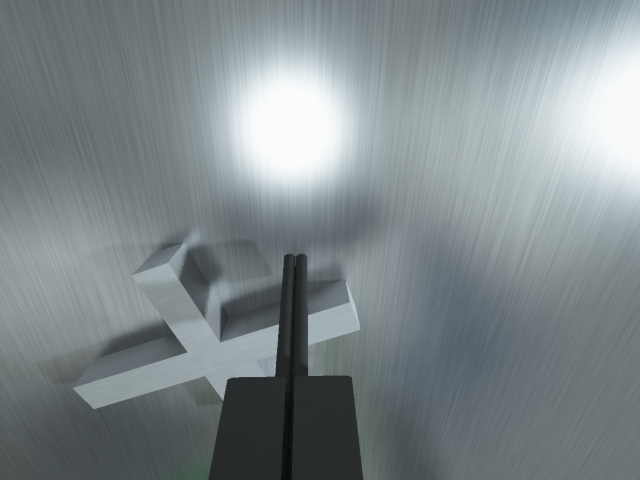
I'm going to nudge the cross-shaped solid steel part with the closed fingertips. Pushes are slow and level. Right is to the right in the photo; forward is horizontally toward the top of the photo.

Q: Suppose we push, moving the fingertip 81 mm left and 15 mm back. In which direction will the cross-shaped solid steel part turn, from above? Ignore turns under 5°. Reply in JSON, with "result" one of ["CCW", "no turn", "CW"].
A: {"result": "CCW"}

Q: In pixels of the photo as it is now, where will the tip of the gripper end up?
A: [103, 303]

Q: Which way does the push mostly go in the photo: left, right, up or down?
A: left

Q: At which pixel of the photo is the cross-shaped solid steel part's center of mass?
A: [217, 345]

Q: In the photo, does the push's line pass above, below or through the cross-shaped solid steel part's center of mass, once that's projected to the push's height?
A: Above it
